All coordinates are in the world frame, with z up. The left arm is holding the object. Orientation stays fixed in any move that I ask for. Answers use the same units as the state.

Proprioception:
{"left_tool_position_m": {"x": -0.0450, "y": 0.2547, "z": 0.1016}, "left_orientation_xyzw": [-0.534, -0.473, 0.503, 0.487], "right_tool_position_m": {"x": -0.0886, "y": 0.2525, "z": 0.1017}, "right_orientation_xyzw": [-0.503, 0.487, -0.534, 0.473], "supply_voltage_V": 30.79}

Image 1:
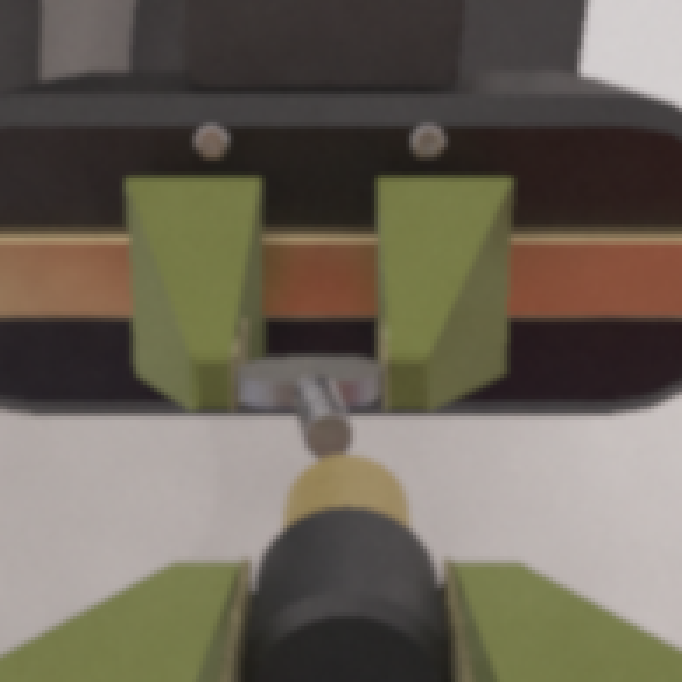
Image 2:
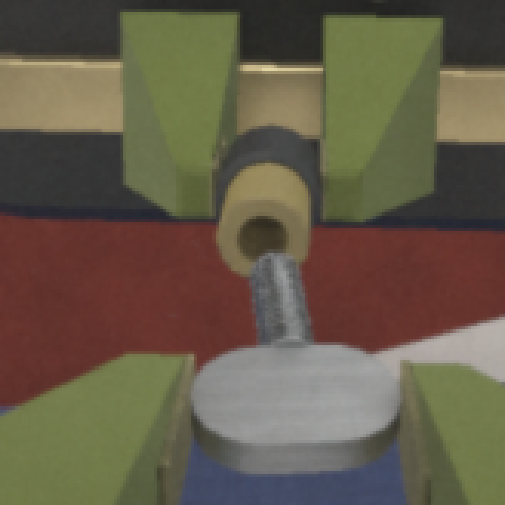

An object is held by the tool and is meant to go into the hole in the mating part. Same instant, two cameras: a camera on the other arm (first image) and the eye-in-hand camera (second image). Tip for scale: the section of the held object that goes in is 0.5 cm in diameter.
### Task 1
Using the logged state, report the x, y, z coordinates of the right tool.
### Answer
{"x": -0.0886, "y": 0.2525, "z": 0.1017}
